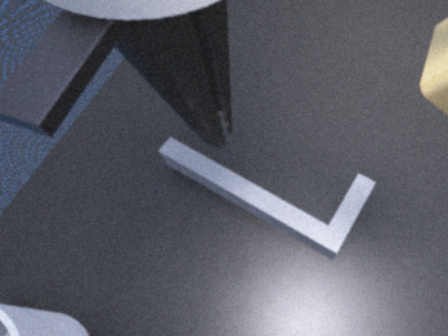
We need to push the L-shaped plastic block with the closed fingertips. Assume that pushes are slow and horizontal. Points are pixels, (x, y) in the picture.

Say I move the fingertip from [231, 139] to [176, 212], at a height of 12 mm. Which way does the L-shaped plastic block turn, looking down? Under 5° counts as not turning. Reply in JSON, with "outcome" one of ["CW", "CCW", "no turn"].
{"outcome": "CCW"}
